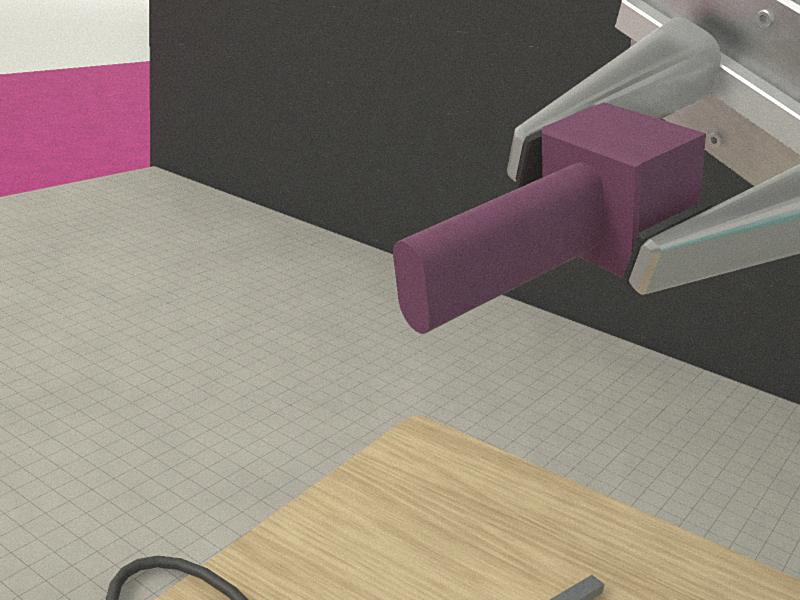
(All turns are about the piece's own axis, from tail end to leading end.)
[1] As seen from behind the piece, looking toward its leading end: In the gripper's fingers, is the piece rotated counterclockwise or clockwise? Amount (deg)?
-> clockwise, 18.1°
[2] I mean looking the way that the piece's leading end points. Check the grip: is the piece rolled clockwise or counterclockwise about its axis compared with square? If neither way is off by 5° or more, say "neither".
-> clockwise
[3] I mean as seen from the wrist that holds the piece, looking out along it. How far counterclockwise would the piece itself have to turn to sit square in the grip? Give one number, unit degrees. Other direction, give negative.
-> 18.1
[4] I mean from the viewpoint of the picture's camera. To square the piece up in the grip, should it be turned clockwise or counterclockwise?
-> clockwise
